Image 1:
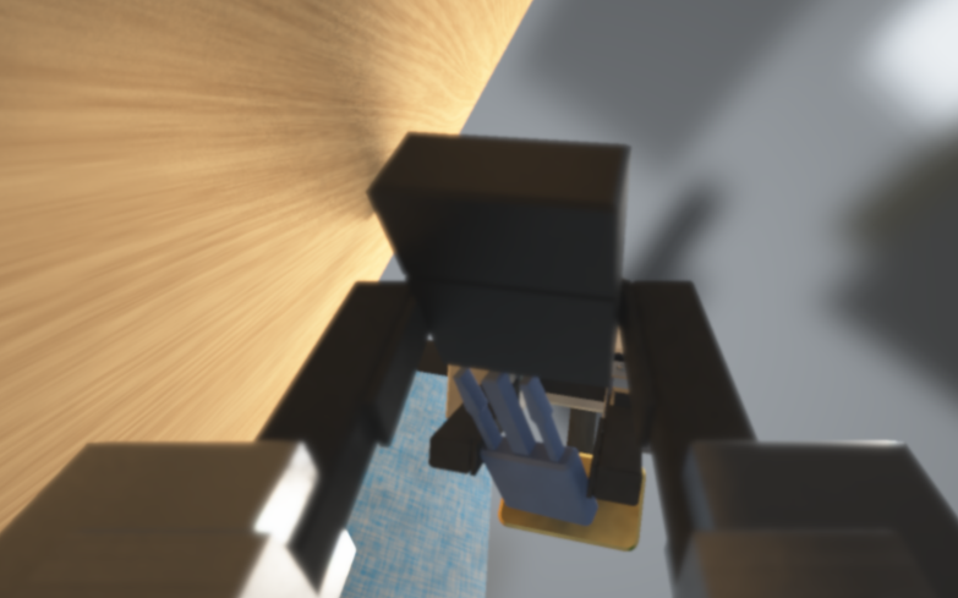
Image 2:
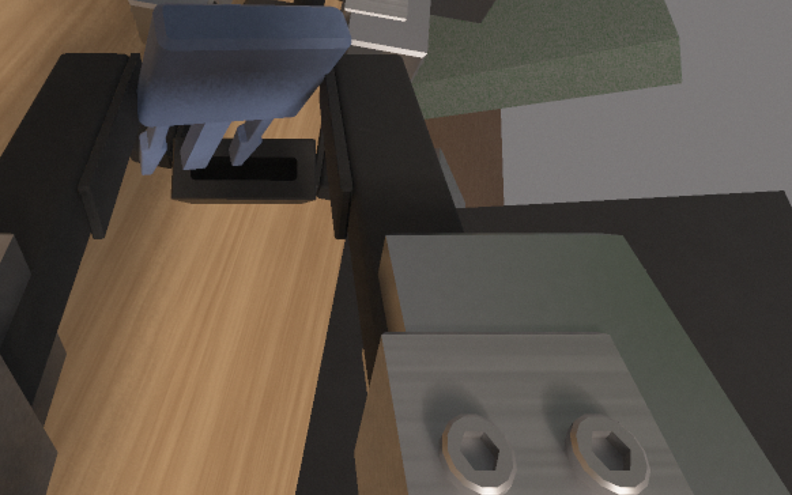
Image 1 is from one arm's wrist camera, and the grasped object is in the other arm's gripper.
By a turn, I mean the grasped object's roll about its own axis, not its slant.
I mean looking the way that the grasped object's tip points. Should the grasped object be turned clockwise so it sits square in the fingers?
yes
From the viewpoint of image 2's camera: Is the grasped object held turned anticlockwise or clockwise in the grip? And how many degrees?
anticlockwise, 13°
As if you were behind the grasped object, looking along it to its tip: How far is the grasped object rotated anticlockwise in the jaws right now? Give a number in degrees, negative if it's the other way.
+13
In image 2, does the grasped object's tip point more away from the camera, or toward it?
away
